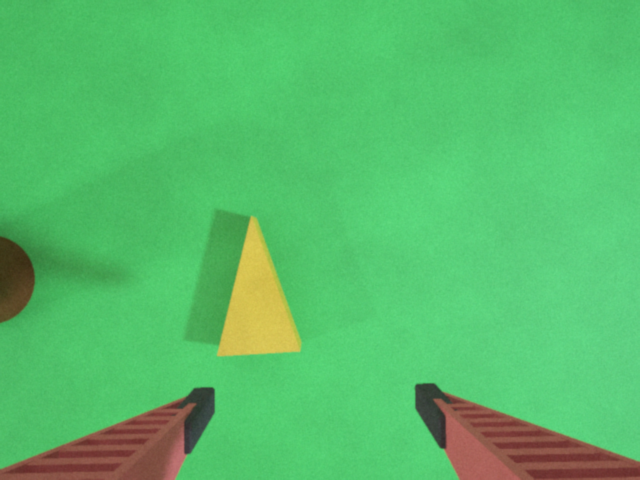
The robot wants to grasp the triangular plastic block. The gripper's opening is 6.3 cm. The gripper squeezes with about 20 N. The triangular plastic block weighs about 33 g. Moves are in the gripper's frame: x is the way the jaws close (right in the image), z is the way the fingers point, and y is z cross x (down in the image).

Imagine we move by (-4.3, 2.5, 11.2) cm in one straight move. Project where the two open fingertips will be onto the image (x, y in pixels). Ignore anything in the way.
(186, 373) and (294, 371)

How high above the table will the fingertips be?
0.7 cm

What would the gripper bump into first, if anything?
Nothing

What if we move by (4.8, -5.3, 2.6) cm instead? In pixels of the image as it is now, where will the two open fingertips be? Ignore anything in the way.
(356, 232) and (520, 230)

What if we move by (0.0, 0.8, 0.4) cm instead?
(218, 420) and (412, 416)

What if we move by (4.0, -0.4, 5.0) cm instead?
(333, 346) and (476, 344)

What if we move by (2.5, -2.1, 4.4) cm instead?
(298, 310) and (446, 308)

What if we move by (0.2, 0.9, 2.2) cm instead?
(234, 401) and (404, 398)

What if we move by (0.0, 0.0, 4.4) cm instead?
(240, 361) and (389, 358)
